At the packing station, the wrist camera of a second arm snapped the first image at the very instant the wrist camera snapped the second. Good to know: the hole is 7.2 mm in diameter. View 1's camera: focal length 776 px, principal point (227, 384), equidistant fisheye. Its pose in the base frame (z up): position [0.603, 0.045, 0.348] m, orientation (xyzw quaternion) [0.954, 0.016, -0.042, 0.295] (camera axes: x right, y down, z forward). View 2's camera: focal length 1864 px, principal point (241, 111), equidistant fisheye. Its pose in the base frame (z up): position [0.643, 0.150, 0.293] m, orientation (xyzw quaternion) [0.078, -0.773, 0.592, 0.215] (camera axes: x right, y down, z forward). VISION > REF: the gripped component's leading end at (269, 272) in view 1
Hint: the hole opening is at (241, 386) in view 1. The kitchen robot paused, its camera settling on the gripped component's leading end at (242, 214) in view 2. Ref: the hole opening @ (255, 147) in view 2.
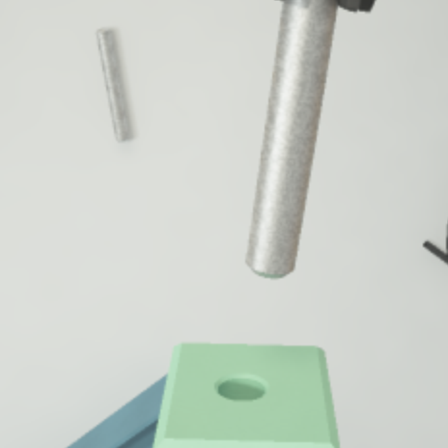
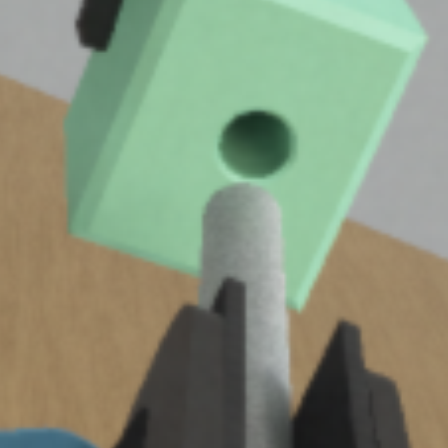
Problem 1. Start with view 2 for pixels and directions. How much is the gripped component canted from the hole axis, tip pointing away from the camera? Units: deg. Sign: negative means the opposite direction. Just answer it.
4
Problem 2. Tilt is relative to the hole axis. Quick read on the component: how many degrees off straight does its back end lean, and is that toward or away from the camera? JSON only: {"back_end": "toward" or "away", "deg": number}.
{"back_end": "toward", "deg": 4}
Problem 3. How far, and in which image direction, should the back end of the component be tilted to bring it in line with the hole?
5° to the right
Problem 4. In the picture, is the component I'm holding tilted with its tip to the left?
No
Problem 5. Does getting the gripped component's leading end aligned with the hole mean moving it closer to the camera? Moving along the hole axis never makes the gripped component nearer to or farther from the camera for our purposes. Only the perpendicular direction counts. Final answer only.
no
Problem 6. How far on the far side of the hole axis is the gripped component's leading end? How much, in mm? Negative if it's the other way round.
-1.8
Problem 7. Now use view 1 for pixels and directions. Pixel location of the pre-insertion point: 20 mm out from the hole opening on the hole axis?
(244, 260)
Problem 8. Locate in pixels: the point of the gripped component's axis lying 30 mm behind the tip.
(302, 57)
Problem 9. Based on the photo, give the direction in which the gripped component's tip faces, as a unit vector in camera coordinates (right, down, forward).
[-0.12, 0.85, 0.50]
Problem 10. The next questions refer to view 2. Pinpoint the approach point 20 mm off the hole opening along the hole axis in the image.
(280, 232)
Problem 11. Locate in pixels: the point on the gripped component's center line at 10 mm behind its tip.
(242, 258)
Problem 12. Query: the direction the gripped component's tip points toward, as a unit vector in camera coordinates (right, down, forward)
[0.00, -0.31, 0.95]
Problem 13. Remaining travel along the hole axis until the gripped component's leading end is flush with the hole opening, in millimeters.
18.4 mm
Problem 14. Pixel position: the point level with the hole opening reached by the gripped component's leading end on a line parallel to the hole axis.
(223, 137)
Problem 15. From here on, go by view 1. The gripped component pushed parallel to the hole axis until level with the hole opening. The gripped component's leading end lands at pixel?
(264, 386)
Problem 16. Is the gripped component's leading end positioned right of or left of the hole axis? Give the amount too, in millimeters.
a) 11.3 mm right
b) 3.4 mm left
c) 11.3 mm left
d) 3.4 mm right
d
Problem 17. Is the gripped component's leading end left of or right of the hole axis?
right
